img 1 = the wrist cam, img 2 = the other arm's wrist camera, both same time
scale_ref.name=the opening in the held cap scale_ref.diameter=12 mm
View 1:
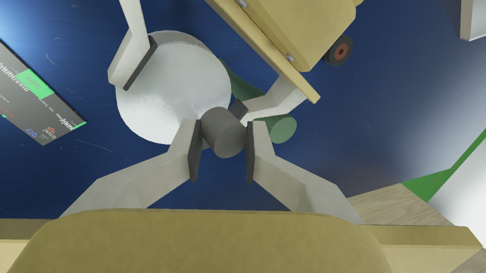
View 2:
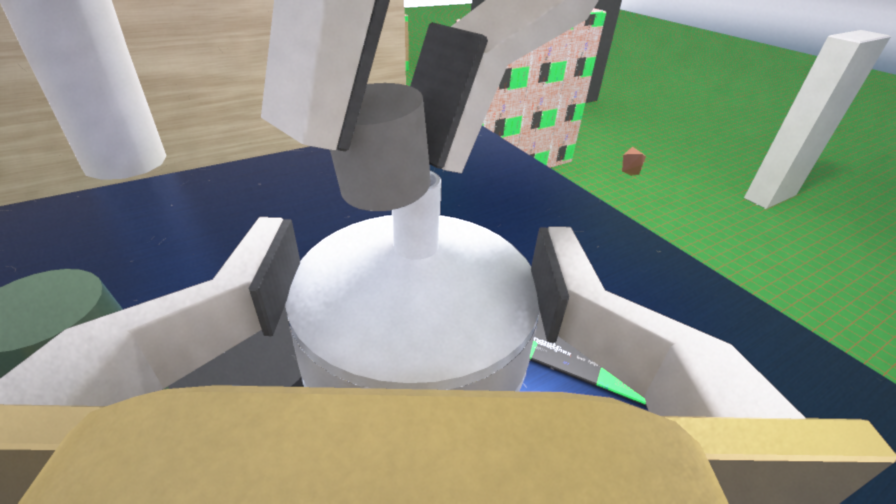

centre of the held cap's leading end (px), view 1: [214, 122]
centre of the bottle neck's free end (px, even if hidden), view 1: [192, 128]
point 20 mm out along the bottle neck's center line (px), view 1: [205, 157]
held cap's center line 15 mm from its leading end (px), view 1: [231, 141]
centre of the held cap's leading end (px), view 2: [386, 185]
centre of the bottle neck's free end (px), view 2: [416, 179]
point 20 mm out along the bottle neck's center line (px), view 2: [416, 77]
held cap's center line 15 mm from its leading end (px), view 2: [372, 107]
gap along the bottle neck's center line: 3 mm
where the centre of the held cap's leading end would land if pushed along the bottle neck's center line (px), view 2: [386, 199]
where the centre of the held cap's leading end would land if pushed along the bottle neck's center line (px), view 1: [212, 119]
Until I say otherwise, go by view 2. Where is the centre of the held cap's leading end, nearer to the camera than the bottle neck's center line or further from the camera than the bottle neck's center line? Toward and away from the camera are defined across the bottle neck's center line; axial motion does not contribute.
nearer
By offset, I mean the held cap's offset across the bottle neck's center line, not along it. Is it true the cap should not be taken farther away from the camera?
No
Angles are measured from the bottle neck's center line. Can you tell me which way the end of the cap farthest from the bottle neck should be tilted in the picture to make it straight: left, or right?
Right
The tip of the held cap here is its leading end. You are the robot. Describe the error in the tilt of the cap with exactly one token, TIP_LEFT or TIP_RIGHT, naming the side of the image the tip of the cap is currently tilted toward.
TIP_RIGHT
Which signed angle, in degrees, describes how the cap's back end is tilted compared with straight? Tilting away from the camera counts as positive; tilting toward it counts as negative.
-5°
